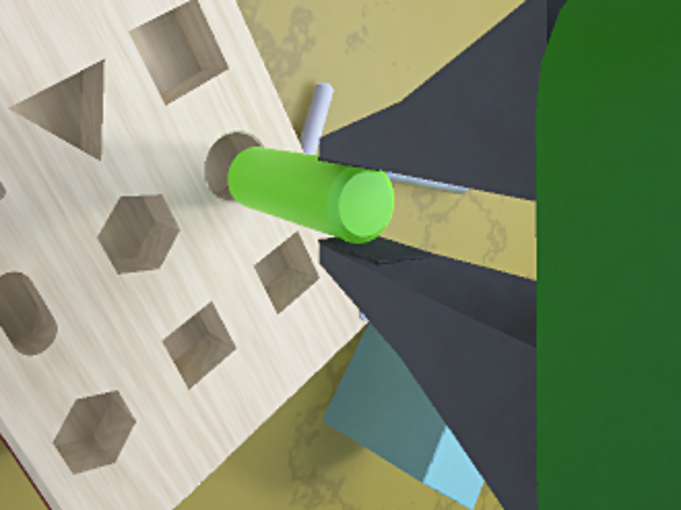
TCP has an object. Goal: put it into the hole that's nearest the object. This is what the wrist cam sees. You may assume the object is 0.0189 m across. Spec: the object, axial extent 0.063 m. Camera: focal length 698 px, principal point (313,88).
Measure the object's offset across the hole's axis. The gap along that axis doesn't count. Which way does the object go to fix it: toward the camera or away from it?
Toward the camera, 3 mm.

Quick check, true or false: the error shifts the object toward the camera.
False

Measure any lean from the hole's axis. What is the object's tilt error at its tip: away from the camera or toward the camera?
The tip is off by 6.6° away from the camera.

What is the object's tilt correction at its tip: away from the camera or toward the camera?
The tip needs 6.6° toward the camera.

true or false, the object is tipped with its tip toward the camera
false

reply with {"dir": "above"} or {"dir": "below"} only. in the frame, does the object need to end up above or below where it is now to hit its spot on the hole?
{"dir": "above"}

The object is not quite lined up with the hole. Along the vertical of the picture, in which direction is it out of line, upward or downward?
Downward
